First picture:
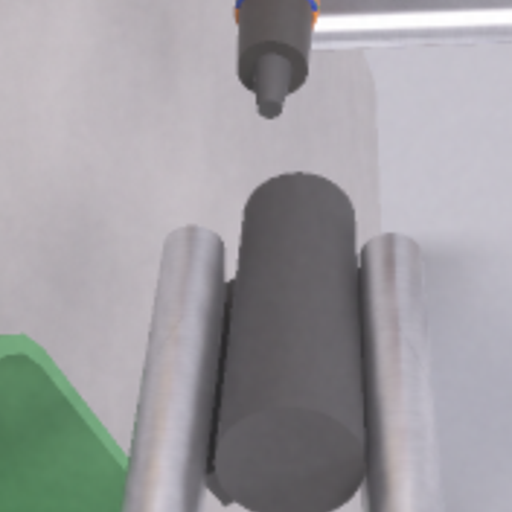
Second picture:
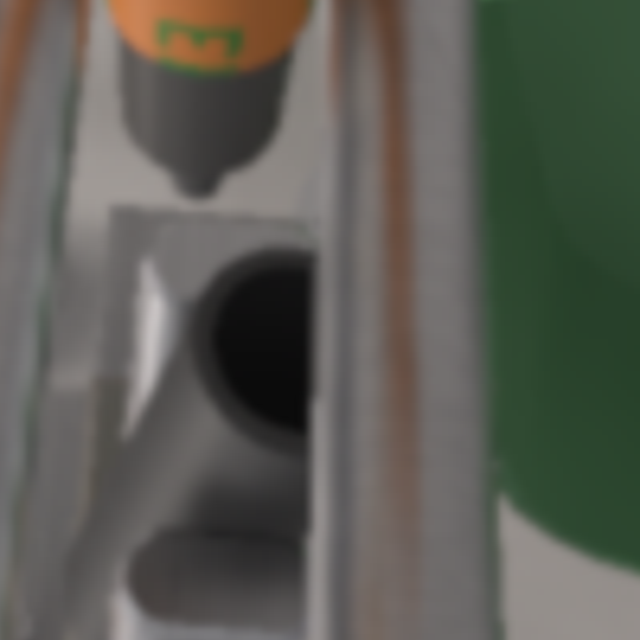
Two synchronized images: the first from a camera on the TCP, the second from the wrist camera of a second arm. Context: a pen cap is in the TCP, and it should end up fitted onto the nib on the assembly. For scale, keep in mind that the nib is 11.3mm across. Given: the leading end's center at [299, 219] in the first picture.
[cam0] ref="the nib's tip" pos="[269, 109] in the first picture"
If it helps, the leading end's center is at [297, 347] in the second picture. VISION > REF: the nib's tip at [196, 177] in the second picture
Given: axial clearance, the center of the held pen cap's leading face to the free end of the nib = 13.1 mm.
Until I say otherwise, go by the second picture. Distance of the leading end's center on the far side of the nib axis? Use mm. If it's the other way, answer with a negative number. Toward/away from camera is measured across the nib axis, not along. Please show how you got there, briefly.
The second picture: leading end at [297, 347], nib at [196, 177]
The first picture: leading end at [299, 219], nib at [269, 109]
Let g be the gap along the axis, d the offset away from the second picture's camera, and s the offset to the right in the second picture
s ≈ 7.7 mm
In the second picture it looks 10.4 mm out along the axis: 0.5 g - 0.87 d + 0.04 s = 10.4
In the first picture it looks 14.0 mm out along the axis: 0.64 g + 0.07 d + 0.76 s = 14.0
Solving: g = 13.2 mm, d = -4.0 mm
Final answer: -4.0

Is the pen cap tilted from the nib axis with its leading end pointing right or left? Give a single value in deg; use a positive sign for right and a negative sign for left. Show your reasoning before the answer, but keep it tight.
Leading end at [297, 347]
30 mm back along its center line: [192, 525]
If it were straight, that would be at [271, 535]
The difference has a component of 79.9 px left
At about 13.31 px/mm, that's 79.9 / 13.31 = 6.0 mm
Its back end leans asin(6.0 / 30) = 12° that way, so its leading end points right
Final answer: 12
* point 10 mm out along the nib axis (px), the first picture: [266, 159]
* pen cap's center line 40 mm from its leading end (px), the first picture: [290, 444]
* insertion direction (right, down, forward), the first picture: [0.03, -0.61, 0.79]
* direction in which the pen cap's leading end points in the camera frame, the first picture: [0.02, -0.44, 0.90]
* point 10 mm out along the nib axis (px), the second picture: [191, 254]
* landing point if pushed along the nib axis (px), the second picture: [310, 250]
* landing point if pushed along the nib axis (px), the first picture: [301, 152]

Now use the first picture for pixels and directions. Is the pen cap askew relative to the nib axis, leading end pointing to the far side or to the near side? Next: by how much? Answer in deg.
far side, 12 degrees

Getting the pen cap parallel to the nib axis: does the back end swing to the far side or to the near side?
far side

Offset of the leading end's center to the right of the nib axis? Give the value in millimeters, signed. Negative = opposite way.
4.6

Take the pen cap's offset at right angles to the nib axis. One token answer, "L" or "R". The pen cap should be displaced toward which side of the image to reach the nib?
L
